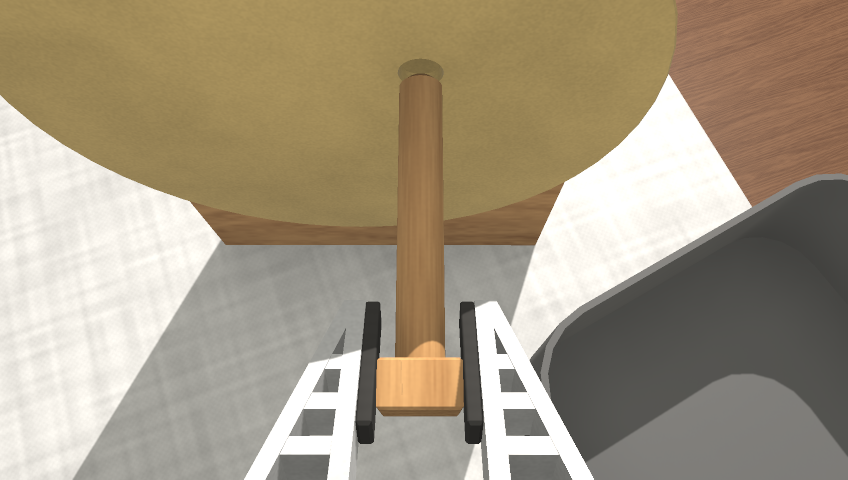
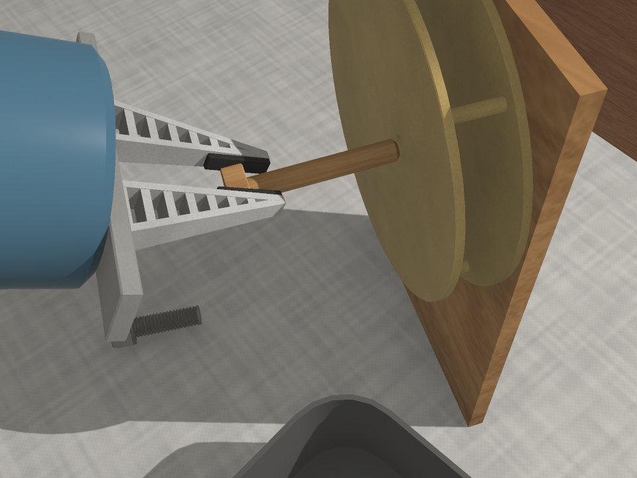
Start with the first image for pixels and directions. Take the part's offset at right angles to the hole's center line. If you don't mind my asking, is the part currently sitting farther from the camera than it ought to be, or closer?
farther
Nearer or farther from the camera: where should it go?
nearer
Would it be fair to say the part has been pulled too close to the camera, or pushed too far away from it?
pushed
